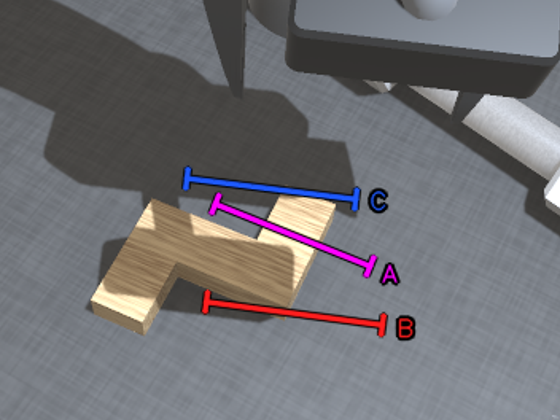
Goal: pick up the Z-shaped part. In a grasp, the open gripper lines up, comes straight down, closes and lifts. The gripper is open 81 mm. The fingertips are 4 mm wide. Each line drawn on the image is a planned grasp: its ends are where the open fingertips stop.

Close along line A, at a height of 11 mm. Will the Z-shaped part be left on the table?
No
